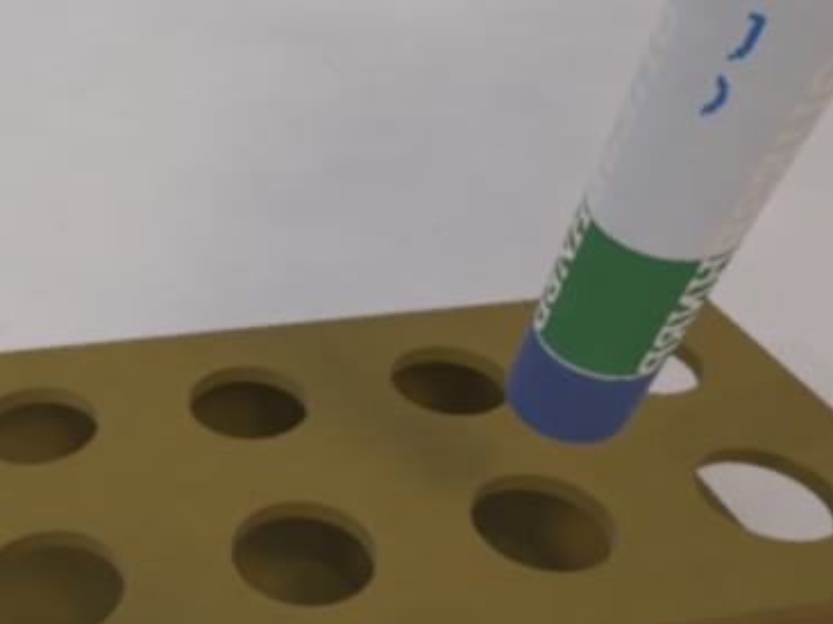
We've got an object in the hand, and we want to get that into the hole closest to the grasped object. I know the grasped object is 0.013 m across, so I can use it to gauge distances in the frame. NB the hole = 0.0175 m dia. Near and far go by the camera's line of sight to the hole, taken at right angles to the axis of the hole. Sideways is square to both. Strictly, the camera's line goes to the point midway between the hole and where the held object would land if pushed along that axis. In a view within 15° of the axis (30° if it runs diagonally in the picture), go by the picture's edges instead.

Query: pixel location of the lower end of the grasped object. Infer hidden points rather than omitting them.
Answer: [564, 401]
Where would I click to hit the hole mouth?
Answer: [542, 520]
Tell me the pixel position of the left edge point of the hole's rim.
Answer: [472, 497]
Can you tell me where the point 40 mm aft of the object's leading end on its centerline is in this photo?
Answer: [763, 20]
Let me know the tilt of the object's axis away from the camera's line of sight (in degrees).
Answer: 45°
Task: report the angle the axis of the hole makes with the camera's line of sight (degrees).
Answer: 50°
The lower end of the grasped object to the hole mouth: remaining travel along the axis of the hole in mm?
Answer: 18.8 mm
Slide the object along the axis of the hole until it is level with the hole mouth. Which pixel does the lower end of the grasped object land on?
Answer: [519, 526]
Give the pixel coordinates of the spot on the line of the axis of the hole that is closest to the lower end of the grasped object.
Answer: [591, 395]
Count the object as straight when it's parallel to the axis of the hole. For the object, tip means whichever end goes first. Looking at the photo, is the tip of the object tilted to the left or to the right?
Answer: To the left.
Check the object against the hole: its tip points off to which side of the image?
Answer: Left
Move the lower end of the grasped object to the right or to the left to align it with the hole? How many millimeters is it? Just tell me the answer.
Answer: Right, 2.3 mm
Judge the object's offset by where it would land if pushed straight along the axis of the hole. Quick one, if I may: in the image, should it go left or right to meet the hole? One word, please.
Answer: right
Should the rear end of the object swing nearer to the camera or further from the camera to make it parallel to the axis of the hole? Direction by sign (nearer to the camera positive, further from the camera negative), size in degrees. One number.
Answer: -12
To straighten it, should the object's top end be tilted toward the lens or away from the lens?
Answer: Away from the lens, 12 degrees.
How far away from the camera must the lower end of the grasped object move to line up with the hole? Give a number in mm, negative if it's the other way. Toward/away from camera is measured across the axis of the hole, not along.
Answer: +2.4
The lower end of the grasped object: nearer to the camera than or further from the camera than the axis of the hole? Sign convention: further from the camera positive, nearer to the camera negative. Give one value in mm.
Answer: -2.4
